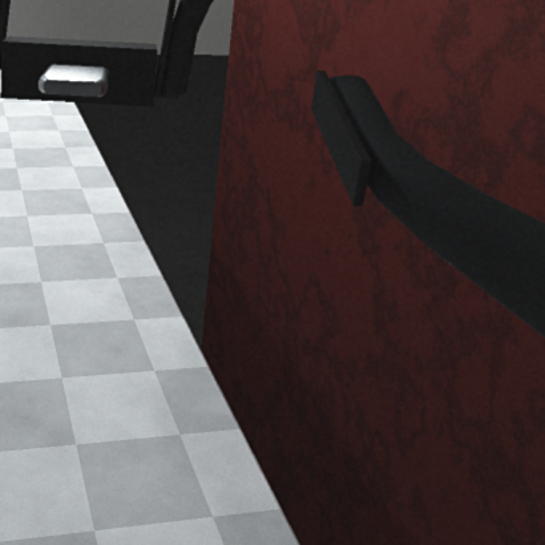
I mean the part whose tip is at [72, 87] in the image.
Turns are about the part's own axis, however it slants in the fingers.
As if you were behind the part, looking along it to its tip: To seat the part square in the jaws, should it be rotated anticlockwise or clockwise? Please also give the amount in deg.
6 degrees anticlockwise
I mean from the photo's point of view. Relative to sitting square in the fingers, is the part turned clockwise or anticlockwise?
anticlockwise
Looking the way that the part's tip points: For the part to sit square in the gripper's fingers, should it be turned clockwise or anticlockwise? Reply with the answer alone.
anticlockwise
